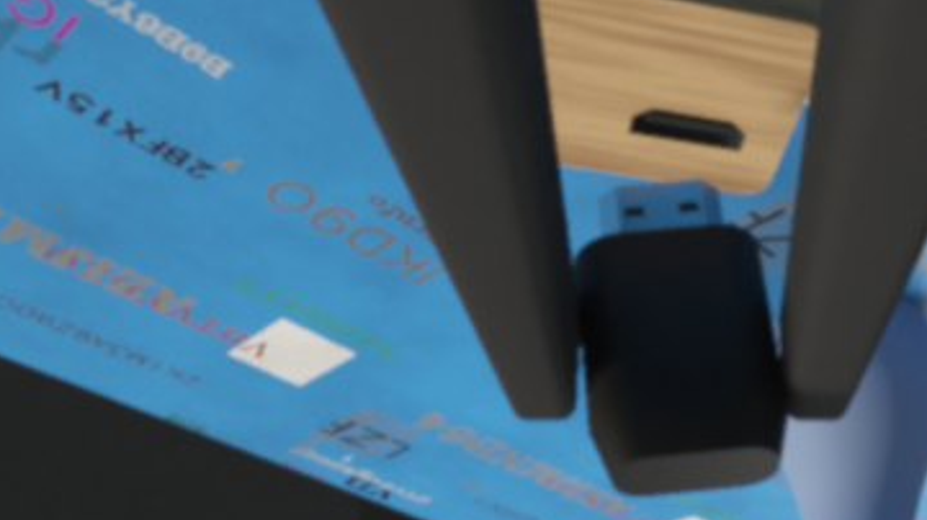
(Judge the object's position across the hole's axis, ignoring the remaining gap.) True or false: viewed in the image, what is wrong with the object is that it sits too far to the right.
False
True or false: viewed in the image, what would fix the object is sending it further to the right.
True
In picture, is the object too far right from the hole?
No
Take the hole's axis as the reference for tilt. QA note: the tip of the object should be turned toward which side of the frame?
Right
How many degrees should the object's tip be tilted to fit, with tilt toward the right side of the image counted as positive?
8°
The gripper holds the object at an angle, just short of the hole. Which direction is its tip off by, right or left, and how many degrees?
Left, 8 degrees
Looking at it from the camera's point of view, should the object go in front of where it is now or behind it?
behind
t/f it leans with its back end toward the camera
true
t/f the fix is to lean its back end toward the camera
false
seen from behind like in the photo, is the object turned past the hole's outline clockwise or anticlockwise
anticlockwise
